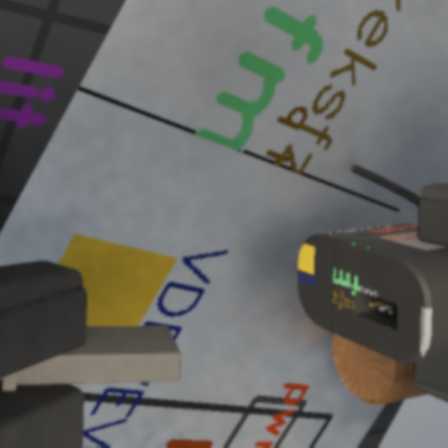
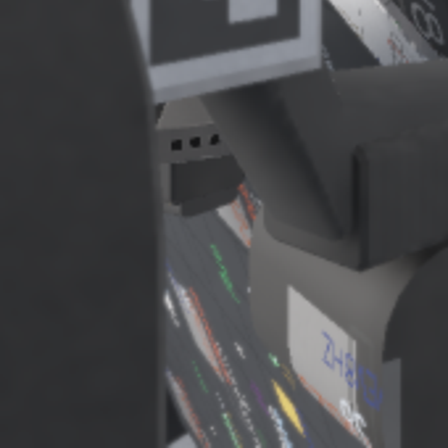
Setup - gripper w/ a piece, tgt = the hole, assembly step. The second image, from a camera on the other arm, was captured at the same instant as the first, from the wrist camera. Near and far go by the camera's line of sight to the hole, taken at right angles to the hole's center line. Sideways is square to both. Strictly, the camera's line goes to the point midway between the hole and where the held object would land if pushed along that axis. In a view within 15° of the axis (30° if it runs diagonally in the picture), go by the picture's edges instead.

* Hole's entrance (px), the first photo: [375, 309]
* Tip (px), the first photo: [174, 352]
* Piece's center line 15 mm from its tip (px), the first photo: [87, 353]
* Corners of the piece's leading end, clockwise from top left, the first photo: [168, 324], [181, 353], [180, 382], [166, 351]
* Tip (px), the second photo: [195, 142]
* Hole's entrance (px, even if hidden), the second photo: [361, 261]
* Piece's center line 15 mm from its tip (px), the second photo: [203, 113]
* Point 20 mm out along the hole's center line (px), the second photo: [288, 208]
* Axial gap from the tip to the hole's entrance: 52.0 mm
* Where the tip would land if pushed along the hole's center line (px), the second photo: [356, 258]
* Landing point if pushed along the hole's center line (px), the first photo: [377, 308]

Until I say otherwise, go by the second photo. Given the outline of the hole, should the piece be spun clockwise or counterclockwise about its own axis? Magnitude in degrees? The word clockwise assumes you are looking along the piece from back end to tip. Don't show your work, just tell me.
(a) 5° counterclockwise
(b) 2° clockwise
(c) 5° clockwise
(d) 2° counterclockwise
a

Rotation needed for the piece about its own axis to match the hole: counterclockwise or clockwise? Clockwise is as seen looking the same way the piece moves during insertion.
Counterclockwise

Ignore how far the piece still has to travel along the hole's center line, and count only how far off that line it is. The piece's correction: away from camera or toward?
Away from the camera.

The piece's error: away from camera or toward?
Toward the camera.

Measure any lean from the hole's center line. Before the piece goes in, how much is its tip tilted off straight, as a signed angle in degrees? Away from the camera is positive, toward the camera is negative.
-17°

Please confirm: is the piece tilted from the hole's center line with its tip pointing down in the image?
Yes

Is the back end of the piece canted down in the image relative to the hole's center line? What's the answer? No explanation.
No
